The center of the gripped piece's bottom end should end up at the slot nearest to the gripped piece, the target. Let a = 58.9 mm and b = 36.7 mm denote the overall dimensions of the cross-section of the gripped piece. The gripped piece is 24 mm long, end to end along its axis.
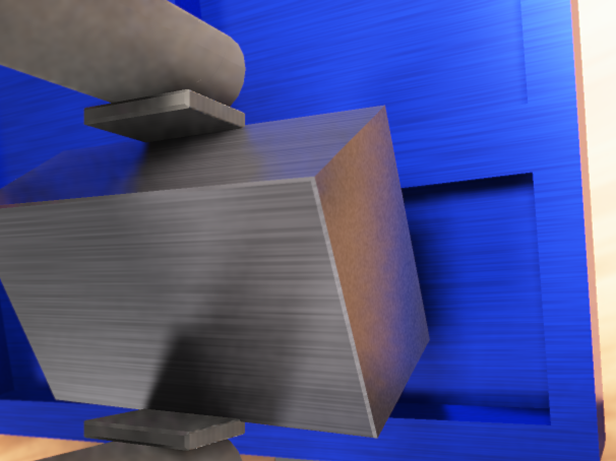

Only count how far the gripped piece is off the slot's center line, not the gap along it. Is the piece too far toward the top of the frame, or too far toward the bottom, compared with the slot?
Too far toward the top
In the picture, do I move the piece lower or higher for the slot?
Move it lower in the picture.
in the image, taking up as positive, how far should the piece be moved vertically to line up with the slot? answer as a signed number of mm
-19.1 mm
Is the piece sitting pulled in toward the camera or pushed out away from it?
Pushed out away from the camera, 3.0 mm.
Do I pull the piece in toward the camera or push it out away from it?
Pull it in toward the camera, 3.0 mm.
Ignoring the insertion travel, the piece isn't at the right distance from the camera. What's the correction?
Bring it closer to the camera.
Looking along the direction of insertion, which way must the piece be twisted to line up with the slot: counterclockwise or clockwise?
counterclockwise
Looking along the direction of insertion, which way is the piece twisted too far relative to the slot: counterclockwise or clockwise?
clockwise
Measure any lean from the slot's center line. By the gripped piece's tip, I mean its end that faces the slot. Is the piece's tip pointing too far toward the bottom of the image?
No
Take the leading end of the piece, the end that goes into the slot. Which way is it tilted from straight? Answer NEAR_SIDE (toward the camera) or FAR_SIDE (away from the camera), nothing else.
NEAR_SIDE
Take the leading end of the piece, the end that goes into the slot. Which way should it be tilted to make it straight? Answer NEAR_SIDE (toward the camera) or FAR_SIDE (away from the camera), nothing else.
FAR_SIDE
